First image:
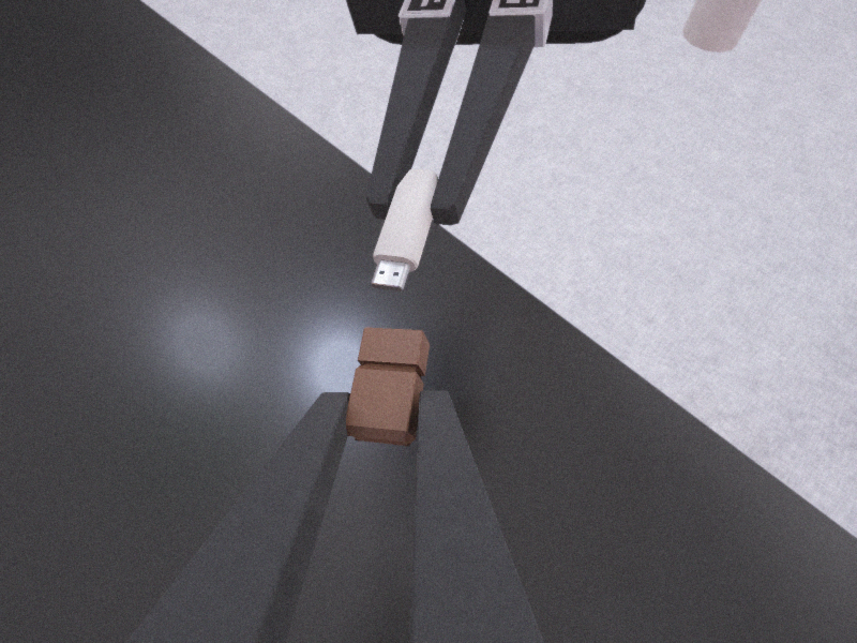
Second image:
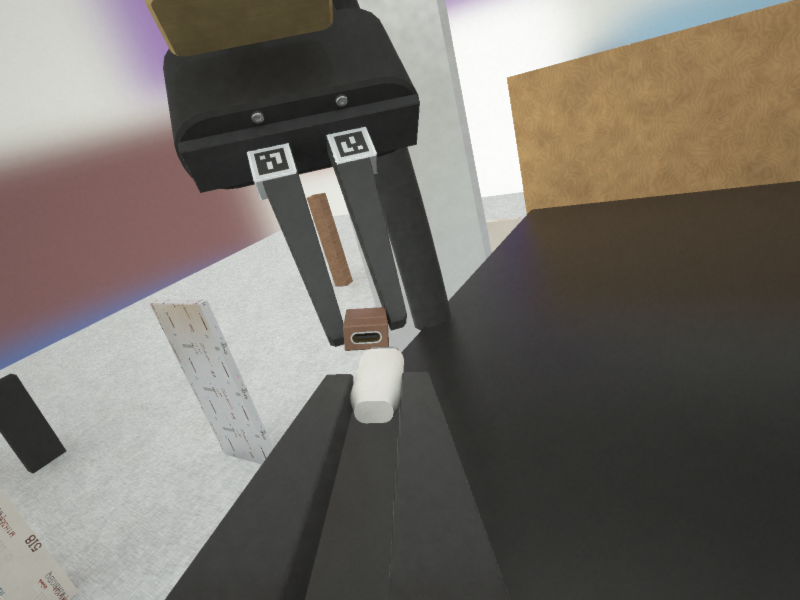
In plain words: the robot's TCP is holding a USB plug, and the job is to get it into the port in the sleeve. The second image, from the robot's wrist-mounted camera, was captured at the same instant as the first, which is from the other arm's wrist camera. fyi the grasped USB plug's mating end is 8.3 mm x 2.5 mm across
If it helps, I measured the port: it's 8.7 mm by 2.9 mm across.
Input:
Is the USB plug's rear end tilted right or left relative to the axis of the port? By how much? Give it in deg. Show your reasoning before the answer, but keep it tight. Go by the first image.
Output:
Tip at (386, 287)
30 mm back along its center line: (418, 190)
If it were straight, that would be at (406, 187)
The difference has a component of 12.6 px right
At about 3.8 px/mm, that's 12.6 / 3.8 = 3.3 mm
Its rear end leans asin(3.3 / 30) = 6° that way, so its tip points left
Final answer: Right, 6°
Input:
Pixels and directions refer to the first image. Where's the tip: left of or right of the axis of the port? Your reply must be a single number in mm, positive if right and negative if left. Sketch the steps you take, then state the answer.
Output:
Tip at (386, 287), port at (397, 335)
Gap along the axis ≈ 12.3 mm
Pushed straight in, it lands at (377, 334)
Its miss has a component of 20.0 px left
Scale that way ≈ 4.38 px/mm
Offset = 20.0 / 4.38 = 4.6 mm
Final answer: -4.6
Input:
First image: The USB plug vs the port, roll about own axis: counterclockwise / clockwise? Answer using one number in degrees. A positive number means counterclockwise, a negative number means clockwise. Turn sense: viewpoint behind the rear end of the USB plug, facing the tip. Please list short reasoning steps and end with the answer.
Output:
Across its tip, its midline runs from (370, 285) to (402, 289)
Matched to the port, that would run from (370, 285) to (402, 289)
So it's rolled about 0°
Final answer: 0
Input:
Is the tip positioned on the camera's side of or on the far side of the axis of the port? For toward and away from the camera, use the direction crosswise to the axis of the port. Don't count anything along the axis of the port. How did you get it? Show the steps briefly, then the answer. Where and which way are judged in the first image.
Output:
The first image: tip at (386, 287), port at (397, 335)
The second image: tip at (384, 350), port at (366, 337)
Let g be the gap along the axis, d the offset away from the first image's camera, and s the offset to the right in the first image
s ≈ -4.6 mm
In the first image it looks 10.7 mm out along the axis: 0.93 g - 0.36 d - 0.01 s = 10.7
In the second image it looks 3.7 mm out along the axis: 0.29 g + 0.88 d + 0.37 s = 3.7
Solving: g = 12.3 mm, d = 2.1 mm
Final answer: Far side
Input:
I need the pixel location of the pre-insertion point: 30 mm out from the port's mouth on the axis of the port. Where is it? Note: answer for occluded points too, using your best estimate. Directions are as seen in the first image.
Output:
(417, 225)
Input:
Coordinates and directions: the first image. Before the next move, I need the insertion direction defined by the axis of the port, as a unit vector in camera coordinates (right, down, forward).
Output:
[-0.14, 0.91, -0.39]
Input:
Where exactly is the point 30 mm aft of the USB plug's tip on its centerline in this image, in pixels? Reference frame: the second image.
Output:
(375, 400)
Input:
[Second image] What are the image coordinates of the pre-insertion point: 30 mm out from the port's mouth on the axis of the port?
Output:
(366, 373)
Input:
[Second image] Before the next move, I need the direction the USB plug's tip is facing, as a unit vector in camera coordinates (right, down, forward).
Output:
[0.03, -0.26, 0.96]
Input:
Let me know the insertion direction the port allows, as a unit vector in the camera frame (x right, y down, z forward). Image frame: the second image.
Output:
[-0.07, -0.22, 0.97]
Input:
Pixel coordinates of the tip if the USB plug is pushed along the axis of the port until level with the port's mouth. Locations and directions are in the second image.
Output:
(382, 337)
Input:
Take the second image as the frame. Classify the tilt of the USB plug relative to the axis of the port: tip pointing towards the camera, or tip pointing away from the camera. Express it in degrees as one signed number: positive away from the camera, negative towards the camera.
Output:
-3
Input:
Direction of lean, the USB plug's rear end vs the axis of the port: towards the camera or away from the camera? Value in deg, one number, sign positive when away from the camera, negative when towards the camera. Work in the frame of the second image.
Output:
3
